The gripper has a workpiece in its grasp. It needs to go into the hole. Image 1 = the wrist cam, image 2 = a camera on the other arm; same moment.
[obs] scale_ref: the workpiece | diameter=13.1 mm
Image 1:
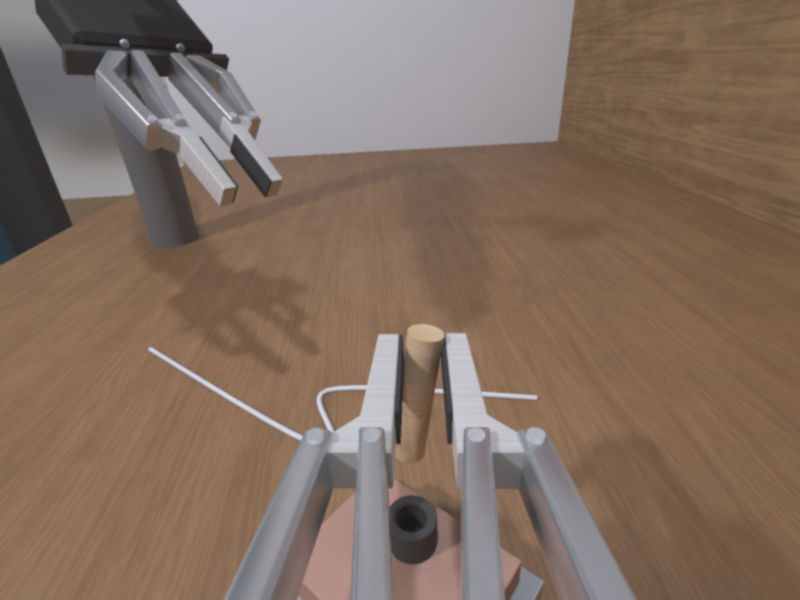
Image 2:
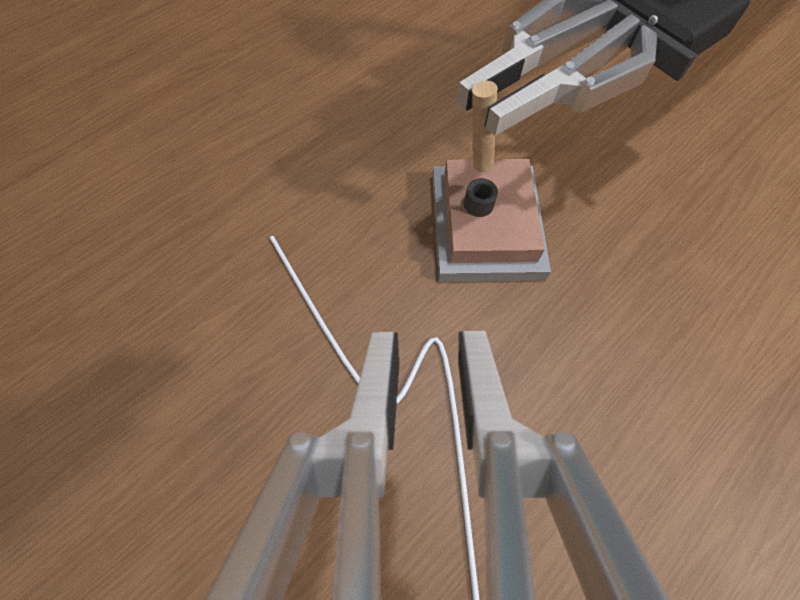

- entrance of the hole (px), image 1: [411, 516]
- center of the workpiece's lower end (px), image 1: [408, 451]
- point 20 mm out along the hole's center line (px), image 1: [410, 484]
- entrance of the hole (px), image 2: [482, 190]
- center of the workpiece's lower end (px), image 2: [483, 164]
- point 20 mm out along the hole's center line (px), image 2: [487, 171]
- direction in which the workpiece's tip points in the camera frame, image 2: [0.14, 0.48, 0.87]
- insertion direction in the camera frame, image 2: [0.00, 0.42, 0.91]
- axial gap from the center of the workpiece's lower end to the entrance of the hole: 0.0315 m
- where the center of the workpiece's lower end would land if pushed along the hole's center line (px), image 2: [475, 195]
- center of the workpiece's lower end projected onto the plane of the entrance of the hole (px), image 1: [410, 503]

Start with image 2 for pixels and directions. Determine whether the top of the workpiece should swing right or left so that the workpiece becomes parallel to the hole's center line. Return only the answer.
right

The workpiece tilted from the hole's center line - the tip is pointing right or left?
right

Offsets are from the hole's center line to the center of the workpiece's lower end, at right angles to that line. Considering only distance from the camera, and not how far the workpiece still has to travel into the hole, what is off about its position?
It is too close to the camera

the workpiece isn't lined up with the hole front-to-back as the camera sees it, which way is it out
forward, toward the camera

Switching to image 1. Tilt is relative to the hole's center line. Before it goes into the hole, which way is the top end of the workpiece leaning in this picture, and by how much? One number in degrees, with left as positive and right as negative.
-8°

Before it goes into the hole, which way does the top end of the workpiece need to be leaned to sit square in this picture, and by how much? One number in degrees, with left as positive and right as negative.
8°

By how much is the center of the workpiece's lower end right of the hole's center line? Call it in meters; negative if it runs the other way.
-0.0002
